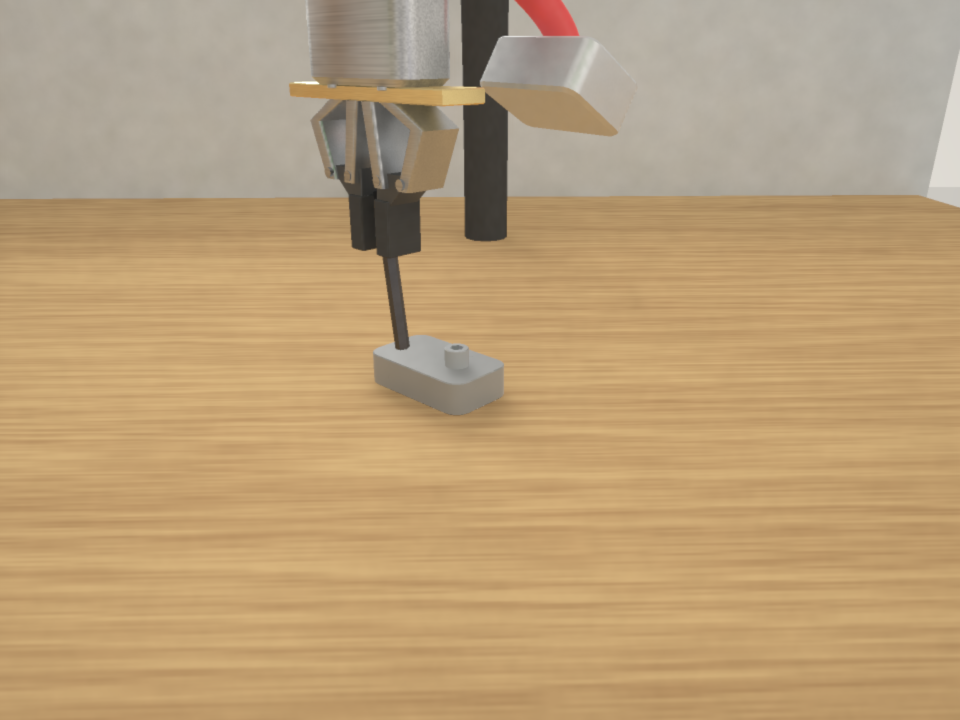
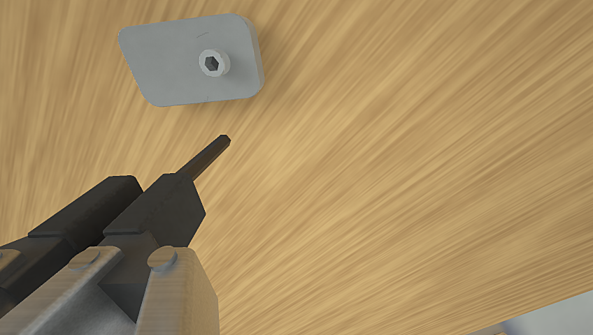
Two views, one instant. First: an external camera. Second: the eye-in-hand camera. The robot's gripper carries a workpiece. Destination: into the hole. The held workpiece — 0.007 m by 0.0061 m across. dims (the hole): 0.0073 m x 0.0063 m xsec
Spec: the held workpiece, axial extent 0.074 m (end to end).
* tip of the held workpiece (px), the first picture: (402, 348)
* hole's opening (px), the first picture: (456, 347)
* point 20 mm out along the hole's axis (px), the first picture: (456, 310)
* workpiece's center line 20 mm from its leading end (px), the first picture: (397, 307)
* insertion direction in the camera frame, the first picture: [0.00, 0.93, 0.37]
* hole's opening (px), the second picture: (211, 64)
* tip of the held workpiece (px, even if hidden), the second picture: (225, 139)
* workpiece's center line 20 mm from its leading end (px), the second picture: (205, 158)
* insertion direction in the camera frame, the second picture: [0.02, -0.52, 0.86]
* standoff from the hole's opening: 9.8 mm
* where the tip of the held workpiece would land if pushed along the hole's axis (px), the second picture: (230, 132)
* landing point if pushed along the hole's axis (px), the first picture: (403, 367)

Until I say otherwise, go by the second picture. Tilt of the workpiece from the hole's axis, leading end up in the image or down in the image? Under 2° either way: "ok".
ok

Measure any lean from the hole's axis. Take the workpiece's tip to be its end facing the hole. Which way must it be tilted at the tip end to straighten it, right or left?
left

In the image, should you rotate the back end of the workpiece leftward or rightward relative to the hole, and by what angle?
Rightward, 8°

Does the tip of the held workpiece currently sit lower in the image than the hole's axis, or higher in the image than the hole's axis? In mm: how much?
35.6 mm lower

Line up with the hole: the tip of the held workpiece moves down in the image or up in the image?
up

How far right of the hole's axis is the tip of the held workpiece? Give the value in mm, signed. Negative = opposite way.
3.3

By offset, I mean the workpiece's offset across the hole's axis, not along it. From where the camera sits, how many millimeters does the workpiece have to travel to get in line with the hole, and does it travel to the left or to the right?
3.3 mm, to the left

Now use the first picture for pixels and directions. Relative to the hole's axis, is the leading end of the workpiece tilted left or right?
right

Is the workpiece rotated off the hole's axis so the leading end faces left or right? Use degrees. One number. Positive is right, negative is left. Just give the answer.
6
